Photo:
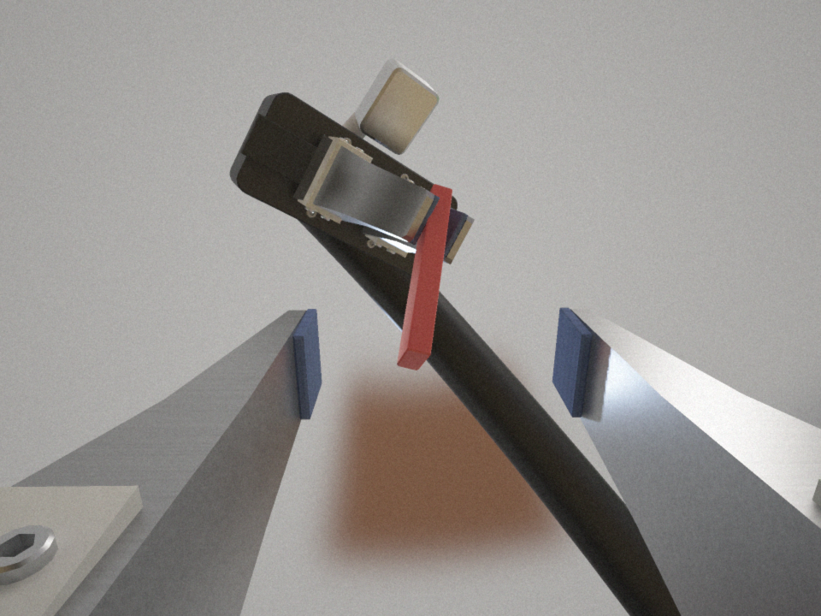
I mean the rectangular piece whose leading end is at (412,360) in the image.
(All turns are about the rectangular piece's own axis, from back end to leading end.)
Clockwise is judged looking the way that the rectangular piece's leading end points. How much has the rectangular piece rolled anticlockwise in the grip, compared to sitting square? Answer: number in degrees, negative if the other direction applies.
-22.9
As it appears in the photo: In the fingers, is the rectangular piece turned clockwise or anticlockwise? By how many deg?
anticlockwise, 22.9 degrees
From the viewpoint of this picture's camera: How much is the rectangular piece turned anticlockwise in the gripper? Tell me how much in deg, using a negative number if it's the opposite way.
22.9
